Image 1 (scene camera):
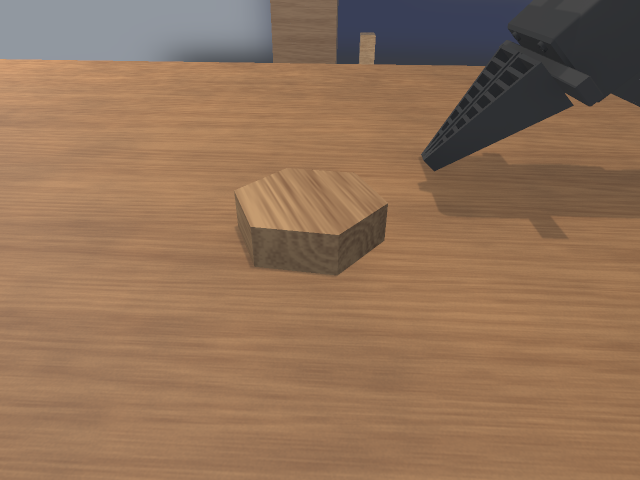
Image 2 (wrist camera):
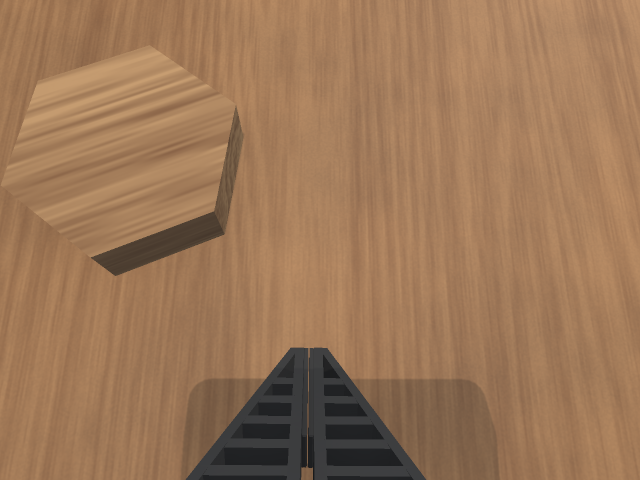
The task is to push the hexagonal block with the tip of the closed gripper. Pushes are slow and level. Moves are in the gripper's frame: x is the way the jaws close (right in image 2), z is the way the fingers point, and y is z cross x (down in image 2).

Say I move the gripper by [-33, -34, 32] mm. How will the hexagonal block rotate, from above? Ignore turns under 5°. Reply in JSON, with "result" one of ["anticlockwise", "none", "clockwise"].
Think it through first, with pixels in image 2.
The push goes from [308, 362] to [195, 190].
In image 2, it goes mostly up.
The center of mass is at [132, 159]. Projected to the push's height, it's at [127, 150].
The push's line passes right of the center of mass.
Pushing up, right of the center of mass, turns it counterclockwise.
Answer: {"result": "anticlockwise"}

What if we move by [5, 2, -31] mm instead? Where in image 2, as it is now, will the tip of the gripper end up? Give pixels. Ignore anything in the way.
[330, 465]
